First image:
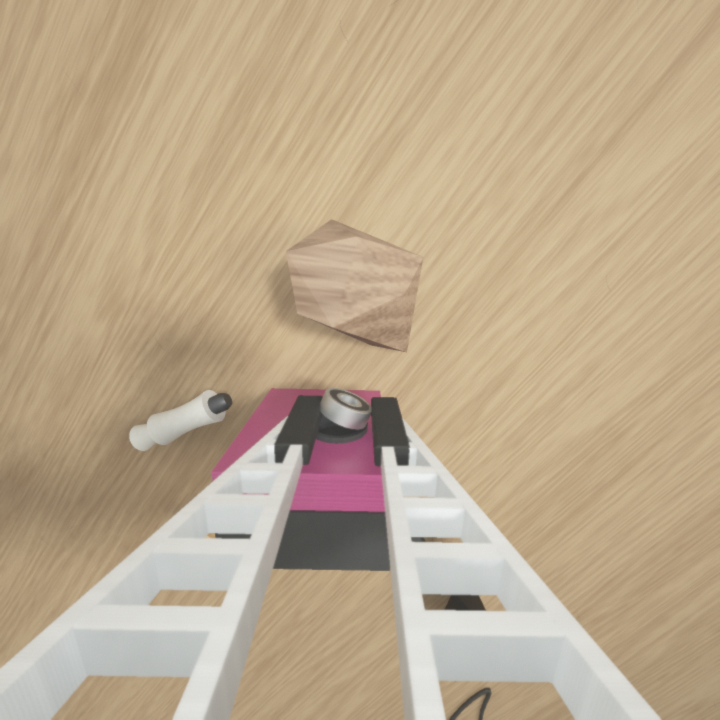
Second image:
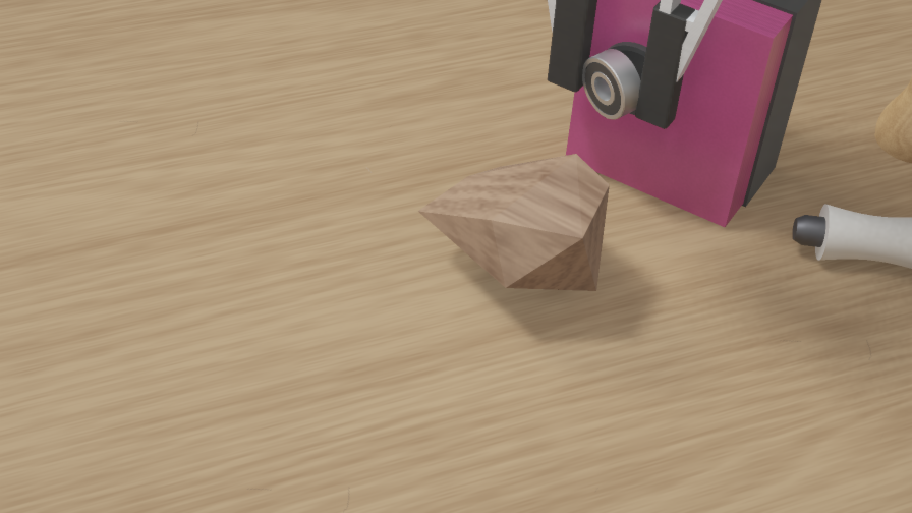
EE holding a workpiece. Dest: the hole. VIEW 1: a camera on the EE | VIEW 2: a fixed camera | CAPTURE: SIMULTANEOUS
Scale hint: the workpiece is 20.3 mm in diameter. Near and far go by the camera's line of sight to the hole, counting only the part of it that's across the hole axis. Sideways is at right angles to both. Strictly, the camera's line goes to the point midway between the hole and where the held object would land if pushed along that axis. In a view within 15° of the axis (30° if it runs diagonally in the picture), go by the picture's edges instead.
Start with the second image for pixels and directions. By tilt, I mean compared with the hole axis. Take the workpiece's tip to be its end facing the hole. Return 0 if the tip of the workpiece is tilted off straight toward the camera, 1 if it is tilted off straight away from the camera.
0
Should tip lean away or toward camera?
away
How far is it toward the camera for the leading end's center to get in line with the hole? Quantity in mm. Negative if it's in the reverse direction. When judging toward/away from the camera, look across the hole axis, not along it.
-1.1
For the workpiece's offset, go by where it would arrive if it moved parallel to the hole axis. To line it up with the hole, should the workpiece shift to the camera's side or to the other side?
the other side
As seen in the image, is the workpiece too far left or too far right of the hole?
Too far left
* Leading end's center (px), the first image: [342, 415]
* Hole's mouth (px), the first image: [338, 422]
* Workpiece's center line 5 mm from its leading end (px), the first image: [347, 404]
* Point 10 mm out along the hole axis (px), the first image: [338, 400]
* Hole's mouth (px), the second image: [632, 81]
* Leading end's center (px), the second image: [620, 80]
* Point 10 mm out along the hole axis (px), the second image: [617, 96]
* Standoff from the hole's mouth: 4.6 mm
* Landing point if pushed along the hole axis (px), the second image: [627, 73]
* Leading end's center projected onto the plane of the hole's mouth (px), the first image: [342, 425]
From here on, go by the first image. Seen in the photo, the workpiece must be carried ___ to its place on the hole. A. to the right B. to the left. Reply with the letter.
B
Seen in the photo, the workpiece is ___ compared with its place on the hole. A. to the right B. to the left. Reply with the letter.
A
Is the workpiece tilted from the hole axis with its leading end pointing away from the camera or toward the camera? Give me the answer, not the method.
Toward
